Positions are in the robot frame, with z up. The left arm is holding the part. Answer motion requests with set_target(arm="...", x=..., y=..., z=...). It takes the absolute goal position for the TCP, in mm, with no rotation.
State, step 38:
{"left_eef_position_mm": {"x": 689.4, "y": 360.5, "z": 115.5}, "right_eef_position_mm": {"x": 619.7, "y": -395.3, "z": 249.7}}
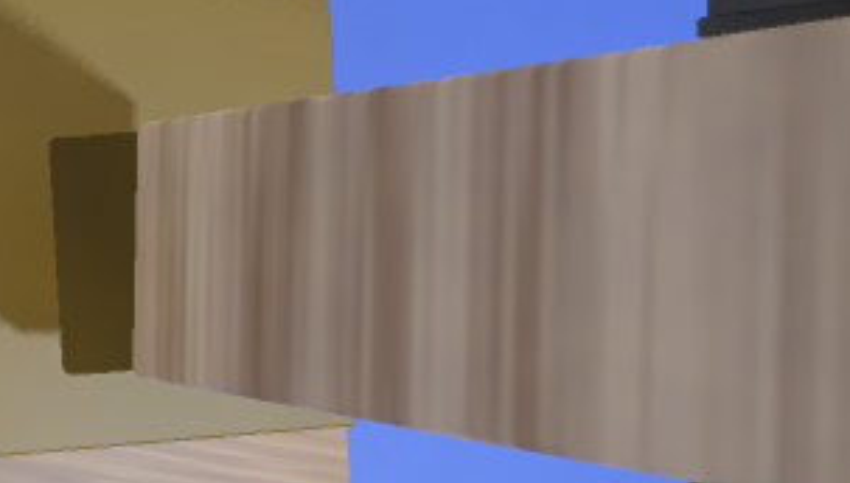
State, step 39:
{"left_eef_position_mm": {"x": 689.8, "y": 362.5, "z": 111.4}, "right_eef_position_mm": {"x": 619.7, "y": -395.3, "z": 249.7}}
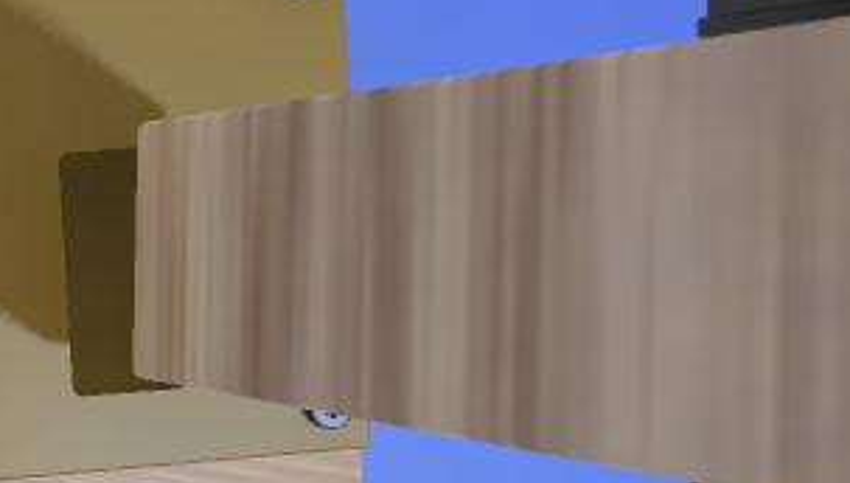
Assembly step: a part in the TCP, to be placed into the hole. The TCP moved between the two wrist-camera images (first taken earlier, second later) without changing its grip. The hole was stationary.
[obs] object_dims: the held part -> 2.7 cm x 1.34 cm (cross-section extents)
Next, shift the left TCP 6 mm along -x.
set_target(arm="left", x=683.8, y=362.5, z=111.4)
